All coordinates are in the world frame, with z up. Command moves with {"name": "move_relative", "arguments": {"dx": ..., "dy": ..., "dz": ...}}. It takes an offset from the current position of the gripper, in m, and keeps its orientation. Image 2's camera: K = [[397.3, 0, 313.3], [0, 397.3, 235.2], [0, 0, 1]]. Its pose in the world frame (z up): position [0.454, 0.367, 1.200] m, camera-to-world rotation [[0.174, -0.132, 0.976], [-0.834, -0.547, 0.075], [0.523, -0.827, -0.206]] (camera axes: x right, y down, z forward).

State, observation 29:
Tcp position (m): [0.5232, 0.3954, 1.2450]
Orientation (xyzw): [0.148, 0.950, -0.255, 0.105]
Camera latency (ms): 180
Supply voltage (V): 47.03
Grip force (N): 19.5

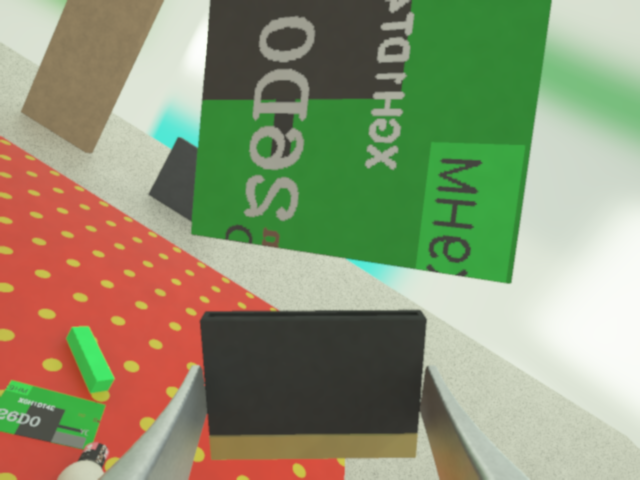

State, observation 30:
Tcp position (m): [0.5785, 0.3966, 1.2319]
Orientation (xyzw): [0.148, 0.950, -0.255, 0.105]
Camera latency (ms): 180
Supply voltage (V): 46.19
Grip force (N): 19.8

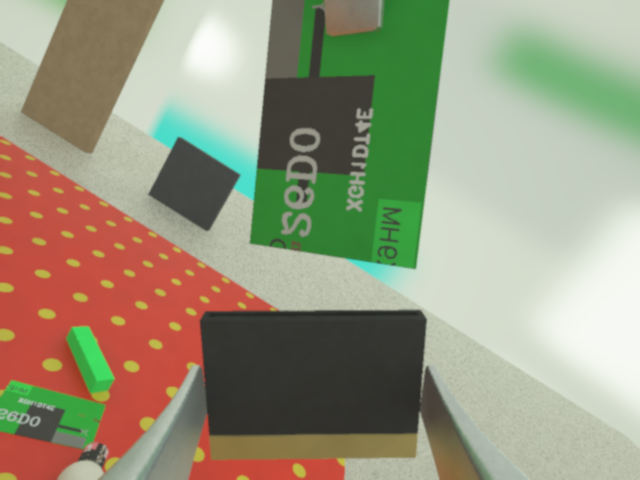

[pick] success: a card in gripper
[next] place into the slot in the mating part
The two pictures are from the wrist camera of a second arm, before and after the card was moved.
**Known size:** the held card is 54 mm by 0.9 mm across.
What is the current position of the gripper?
[0.5785, 0.3966, 1.2319]
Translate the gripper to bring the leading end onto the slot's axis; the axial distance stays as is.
{"name": "move_relative", "arguments": {"dx": -0.0196, "dy": -0.0009, "dz": -0.0023}}
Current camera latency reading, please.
180 ms
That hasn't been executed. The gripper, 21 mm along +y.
{"name": "move_relative", "arguments": {"dx": 0.0000, "dy": 0.0210, "dz": 0.0000}}
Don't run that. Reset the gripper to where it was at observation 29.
{"name": "move_relative", "arguments": {"dx": -0.0553, "dy": -0.0012, "dz": 0.0131}}
